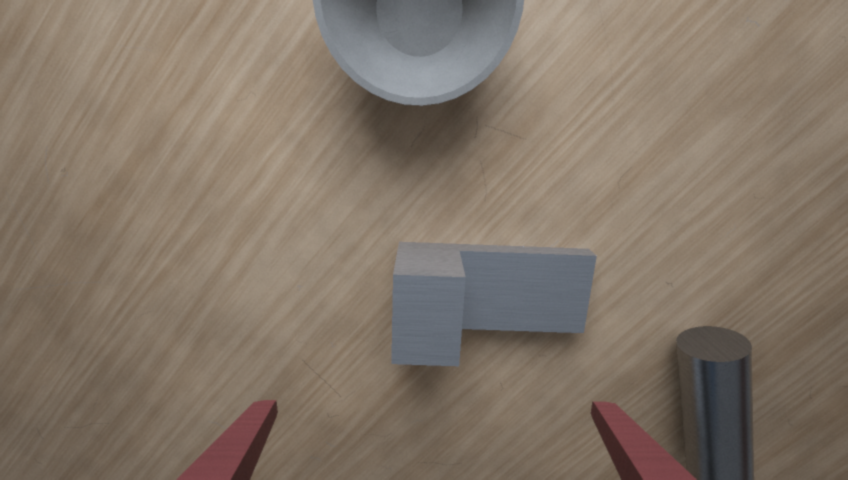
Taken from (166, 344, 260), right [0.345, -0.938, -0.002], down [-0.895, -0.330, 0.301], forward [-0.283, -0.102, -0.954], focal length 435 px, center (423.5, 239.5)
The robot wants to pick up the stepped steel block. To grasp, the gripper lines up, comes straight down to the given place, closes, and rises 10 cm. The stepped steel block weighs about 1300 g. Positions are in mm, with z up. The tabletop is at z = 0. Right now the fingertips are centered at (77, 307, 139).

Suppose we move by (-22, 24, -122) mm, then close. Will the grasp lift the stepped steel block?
Yes

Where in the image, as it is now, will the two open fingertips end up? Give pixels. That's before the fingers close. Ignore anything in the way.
(294, 289) and (466, 290)
